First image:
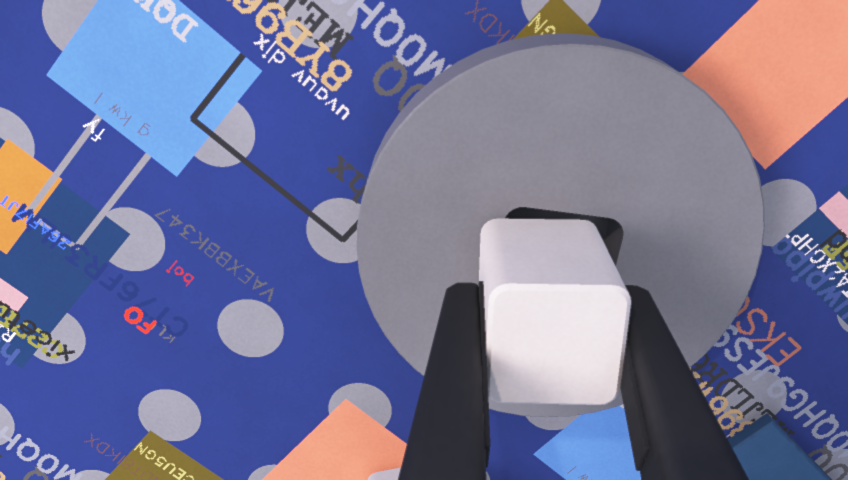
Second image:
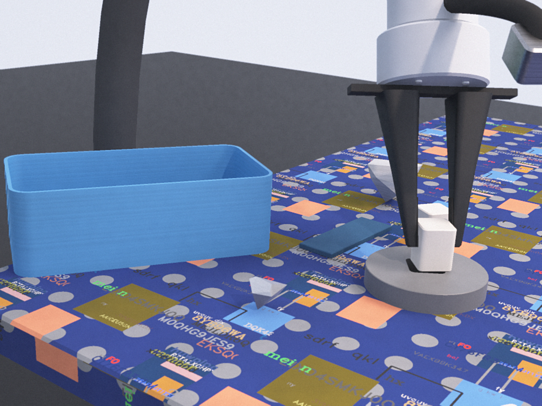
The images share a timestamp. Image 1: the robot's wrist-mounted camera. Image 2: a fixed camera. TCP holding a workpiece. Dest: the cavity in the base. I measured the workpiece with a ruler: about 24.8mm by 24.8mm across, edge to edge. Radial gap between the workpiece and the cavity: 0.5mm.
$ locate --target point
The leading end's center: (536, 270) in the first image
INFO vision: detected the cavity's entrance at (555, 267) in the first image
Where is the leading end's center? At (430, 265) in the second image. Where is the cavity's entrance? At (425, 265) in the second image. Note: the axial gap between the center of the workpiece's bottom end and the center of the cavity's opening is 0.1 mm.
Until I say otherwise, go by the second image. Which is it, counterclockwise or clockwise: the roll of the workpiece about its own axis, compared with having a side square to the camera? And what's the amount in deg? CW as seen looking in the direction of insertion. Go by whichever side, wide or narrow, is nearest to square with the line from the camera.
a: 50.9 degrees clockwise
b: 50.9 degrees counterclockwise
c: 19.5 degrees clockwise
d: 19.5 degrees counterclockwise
d
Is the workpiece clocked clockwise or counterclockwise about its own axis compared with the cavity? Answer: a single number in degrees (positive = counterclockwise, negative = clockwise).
7.0
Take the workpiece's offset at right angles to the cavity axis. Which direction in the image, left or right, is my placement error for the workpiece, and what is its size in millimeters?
Right, 4 mm
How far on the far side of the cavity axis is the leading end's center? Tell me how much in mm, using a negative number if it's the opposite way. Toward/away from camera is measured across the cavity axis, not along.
2
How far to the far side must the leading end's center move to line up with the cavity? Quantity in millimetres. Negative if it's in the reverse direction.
-2
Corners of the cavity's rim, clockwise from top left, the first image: (506, 204), (627, 220), (600, 326), (487, 311)
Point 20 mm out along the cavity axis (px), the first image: (569, 311)
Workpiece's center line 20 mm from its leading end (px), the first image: (547, 315)
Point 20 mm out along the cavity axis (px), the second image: (428, 240)
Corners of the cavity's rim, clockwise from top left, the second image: (404, 258), (439, 259), (446, 274), (410, 272)
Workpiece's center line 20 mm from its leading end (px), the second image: (433, 239)
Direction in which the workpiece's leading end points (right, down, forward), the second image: [-0.04, 0.95, 0.31]
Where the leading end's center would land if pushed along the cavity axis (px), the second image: (430, 265)
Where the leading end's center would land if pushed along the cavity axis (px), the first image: (535, 270)
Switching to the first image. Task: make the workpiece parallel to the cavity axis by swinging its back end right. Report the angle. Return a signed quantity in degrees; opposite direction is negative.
0.0
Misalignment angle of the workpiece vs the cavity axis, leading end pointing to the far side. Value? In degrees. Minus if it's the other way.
0.0
